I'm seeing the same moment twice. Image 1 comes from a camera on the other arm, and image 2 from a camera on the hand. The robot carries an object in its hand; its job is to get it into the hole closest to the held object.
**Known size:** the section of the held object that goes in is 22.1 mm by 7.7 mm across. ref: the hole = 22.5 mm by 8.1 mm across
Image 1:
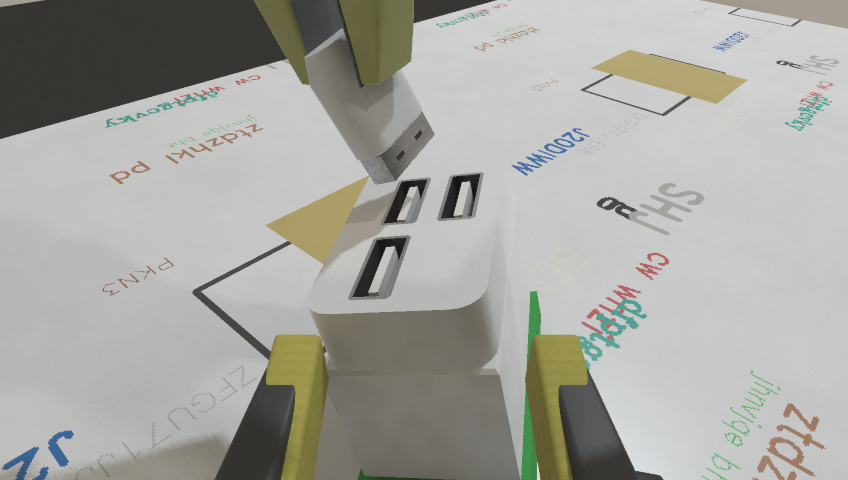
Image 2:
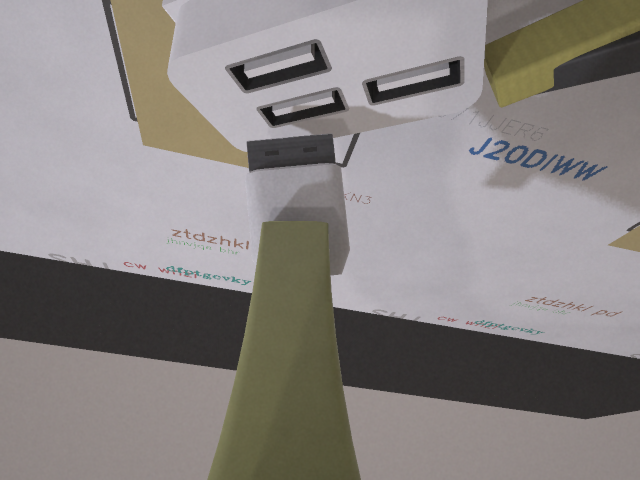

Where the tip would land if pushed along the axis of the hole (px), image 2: [291, 106]
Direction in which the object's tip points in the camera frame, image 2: [-0.10, -0.99, 0.08]
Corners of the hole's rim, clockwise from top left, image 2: [259, 108], [337, 89], [345, 109], [272, 126]
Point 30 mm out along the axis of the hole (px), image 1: [380, 98]
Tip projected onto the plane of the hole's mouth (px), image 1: [415, 194]
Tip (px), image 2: [290, 141]
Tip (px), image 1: [406, 159]
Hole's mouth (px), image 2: [302, 109]
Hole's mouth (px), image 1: [406, 200]

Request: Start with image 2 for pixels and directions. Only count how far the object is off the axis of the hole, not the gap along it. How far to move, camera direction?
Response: 0.6 mm away from the camera.

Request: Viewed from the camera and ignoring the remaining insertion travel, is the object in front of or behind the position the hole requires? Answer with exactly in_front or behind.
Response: in_front

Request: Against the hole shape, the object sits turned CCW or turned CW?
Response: CW

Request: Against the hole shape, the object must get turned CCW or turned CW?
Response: CCW
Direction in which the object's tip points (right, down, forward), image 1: [0.47, 0.76, 0.46]
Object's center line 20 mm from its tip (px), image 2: [297, 216]

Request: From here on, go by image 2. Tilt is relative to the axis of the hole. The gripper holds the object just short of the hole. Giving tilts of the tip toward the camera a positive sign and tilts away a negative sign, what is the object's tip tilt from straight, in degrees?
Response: +15°

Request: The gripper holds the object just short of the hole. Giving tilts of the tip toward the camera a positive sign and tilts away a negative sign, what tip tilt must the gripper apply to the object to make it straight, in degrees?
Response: -15°

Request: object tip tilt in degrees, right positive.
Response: -7

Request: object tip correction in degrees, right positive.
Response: 7
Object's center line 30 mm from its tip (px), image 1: [347, 60]
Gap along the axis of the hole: 11.3 mm

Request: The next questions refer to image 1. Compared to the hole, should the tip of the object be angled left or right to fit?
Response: Left.

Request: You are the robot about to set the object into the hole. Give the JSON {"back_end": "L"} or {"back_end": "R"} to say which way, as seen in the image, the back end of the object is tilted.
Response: {"back_end": "L"}
